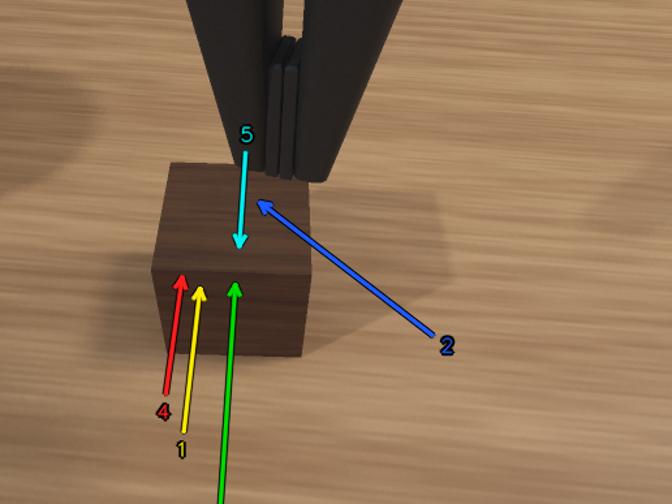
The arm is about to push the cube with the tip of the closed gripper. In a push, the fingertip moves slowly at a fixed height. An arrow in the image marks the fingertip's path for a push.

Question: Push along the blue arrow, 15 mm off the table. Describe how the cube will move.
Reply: It slides, and turns counterclockwise by about 40° (seen from above).
